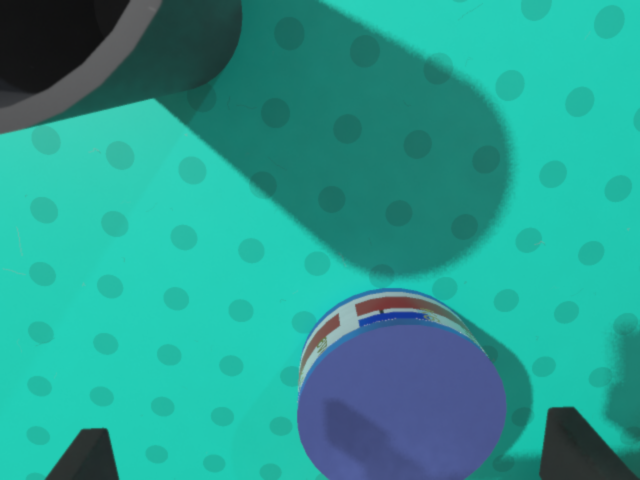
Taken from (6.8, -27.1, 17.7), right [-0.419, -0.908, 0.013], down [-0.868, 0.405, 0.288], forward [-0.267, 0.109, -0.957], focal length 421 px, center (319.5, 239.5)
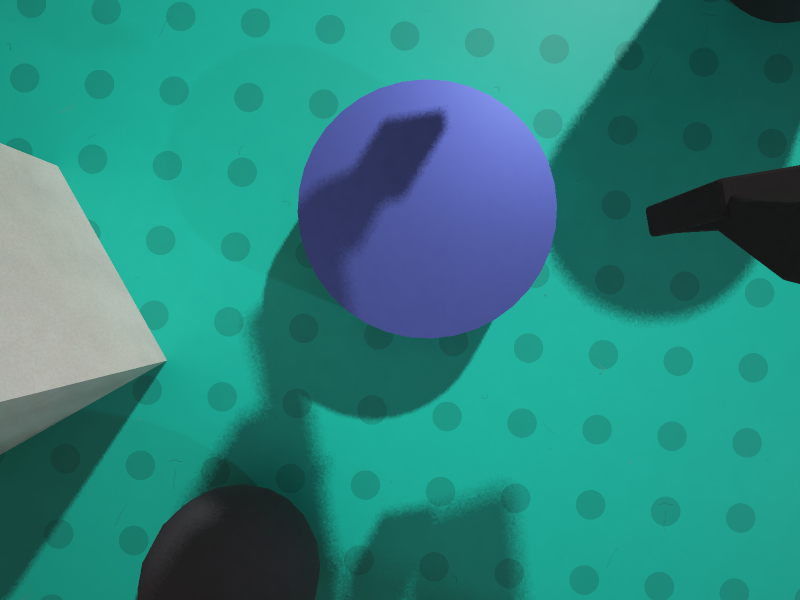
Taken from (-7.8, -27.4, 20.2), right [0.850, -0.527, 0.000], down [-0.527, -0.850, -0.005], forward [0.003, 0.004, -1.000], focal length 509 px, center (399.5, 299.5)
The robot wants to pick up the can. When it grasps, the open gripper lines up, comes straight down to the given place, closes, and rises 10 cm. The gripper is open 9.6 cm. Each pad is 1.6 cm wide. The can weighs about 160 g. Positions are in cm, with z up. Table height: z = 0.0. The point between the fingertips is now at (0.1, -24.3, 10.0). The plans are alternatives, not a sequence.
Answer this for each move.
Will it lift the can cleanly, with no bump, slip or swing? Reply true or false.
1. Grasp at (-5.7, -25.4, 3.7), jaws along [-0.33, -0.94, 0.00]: false
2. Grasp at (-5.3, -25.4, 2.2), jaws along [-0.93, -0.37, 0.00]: true
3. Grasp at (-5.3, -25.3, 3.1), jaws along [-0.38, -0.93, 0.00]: true
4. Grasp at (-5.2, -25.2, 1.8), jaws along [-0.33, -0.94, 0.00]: true
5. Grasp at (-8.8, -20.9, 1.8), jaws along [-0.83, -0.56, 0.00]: false
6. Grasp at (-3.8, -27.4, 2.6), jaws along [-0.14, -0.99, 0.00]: false
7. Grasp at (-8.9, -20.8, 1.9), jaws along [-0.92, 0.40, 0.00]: false
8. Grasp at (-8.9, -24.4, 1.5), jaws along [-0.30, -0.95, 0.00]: false
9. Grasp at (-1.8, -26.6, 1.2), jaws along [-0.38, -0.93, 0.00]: false
